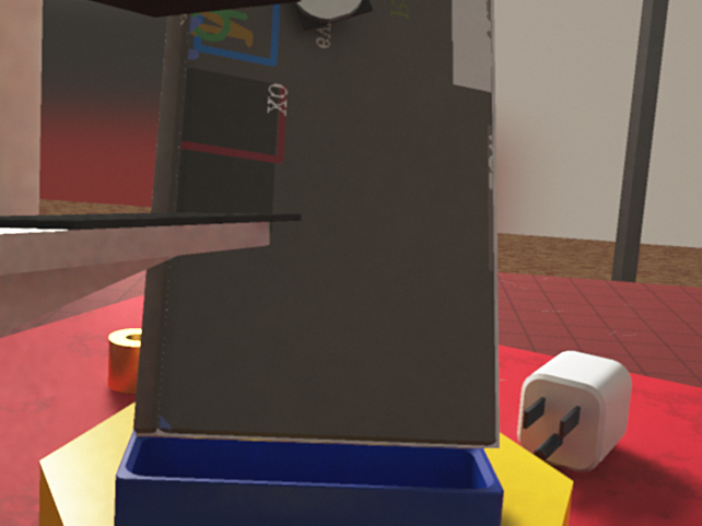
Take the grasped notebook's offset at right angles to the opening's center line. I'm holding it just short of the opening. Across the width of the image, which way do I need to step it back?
To the left.
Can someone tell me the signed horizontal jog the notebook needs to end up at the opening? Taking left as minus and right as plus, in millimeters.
-2.3 mm
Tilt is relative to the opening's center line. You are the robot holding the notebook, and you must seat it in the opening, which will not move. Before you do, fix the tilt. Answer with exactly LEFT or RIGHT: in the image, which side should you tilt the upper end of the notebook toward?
RIGHT
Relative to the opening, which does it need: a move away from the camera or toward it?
away
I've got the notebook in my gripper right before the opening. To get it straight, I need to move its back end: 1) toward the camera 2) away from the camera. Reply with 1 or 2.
1
